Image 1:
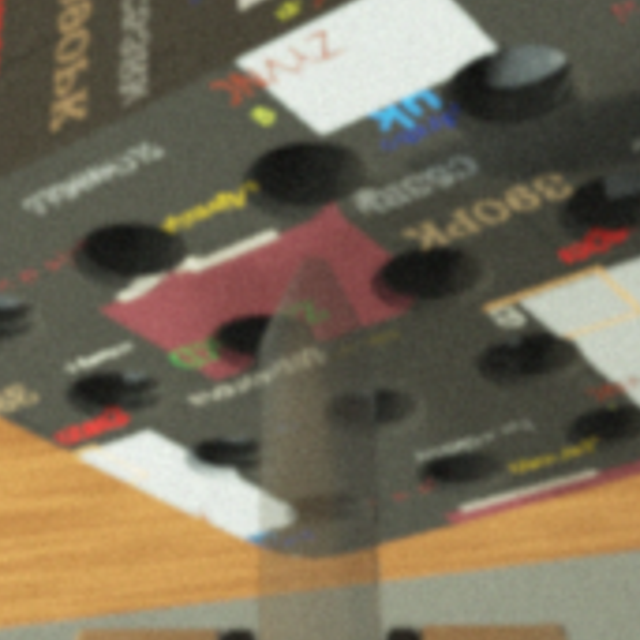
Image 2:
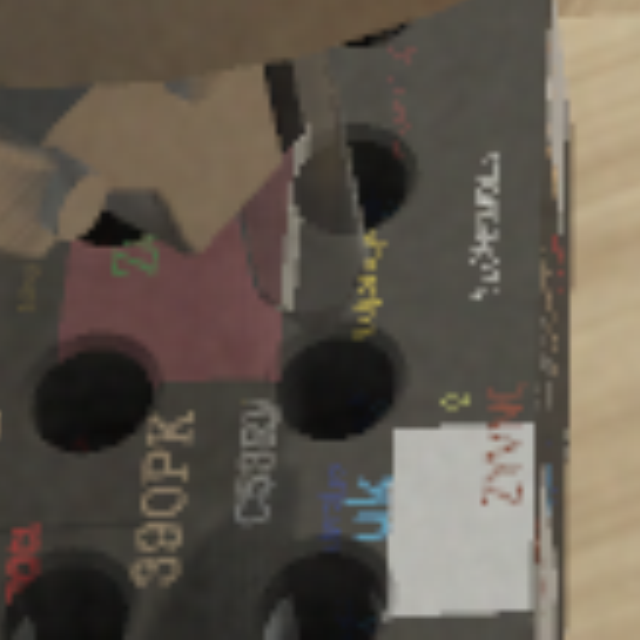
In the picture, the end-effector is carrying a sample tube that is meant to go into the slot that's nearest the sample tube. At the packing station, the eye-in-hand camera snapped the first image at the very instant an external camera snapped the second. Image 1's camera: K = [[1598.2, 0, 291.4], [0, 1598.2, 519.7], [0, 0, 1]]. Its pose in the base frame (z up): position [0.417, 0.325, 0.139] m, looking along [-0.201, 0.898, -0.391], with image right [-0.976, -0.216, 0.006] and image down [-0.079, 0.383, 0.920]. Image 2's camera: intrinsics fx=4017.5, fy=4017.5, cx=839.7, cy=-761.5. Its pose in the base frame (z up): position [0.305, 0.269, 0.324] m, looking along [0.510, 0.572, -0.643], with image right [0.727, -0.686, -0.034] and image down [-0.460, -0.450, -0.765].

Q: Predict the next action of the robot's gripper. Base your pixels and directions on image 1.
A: It's lined up and straight, so slide it straight in.
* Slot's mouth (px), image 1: [310, 183]
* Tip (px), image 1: [314, 262]
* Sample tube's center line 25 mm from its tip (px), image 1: [319, 561]
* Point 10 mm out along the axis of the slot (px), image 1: [311, 291]
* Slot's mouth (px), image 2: [335, 381]
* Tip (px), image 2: [321, 325]
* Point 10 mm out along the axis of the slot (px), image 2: [319, 302]
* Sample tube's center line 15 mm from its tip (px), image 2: [296, 202]
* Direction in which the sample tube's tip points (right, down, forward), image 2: [0.04, 0.77, 0.64]
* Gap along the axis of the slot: 7.4 mm
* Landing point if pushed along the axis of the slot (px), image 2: [333, 383]
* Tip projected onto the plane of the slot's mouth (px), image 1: [313, 183]
